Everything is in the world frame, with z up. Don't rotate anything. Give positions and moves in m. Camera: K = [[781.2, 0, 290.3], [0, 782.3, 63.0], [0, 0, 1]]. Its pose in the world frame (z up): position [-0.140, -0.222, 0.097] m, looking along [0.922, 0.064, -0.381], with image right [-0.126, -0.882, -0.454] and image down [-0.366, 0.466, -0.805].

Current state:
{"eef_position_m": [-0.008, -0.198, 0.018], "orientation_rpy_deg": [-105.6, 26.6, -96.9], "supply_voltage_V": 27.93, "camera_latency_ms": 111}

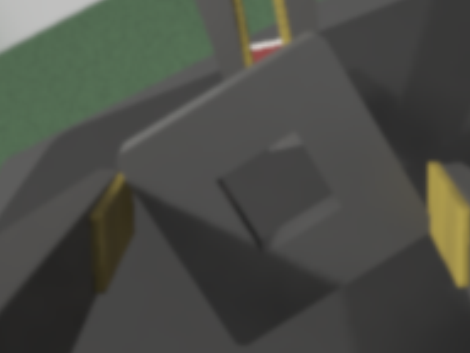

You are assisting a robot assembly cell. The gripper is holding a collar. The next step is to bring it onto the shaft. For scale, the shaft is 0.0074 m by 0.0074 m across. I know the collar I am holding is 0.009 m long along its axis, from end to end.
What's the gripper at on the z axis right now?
0.018

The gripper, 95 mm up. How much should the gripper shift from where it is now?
[0.000, 0.000, 0.095]
